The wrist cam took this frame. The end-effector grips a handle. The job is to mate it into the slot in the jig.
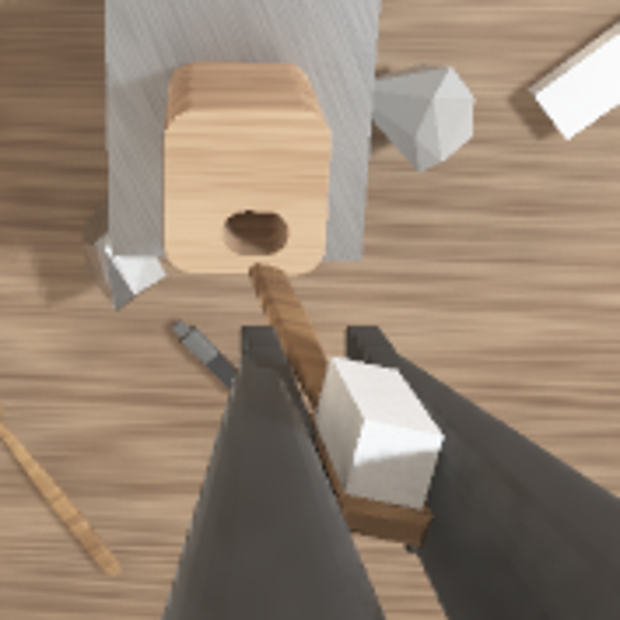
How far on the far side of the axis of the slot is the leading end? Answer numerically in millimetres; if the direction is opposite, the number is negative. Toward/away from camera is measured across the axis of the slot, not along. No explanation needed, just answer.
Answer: -1.2
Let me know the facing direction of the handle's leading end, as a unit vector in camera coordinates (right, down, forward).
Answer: [0.00, -0.17, 0.98]
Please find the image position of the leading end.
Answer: (264, 269)
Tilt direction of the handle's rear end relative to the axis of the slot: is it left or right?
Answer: Right
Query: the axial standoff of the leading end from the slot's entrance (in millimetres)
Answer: 23.5
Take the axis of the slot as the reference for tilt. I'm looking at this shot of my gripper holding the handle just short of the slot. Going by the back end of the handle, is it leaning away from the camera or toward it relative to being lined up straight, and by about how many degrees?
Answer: Toward the camera, 10°
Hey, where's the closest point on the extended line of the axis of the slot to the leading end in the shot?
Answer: (260, 275)
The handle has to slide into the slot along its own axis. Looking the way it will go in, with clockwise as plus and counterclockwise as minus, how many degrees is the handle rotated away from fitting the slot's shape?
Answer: +13°
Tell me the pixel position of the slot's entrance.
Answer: (255, 233)
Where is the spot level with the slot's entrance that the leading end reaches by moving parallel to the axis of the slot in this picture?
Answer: (258, 228)
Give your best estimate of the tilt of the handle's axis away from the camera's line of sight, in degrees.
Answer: 16
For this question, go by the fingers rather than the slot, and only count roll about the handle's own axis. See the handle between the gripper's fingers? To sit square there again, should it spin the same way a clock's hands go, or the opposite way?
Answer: It should spin the opposite way to a clock's hands, by 13°.
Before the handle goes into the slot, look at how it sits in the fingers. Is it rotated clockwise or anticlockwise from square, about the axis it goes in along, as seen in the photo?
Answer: It's rotated clockwise from square.
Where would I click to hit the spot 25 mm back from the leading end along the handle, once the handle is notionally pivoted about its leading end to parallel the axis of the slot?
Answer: (272, 322)
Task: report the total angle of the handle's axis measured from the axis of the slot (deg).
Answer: 11
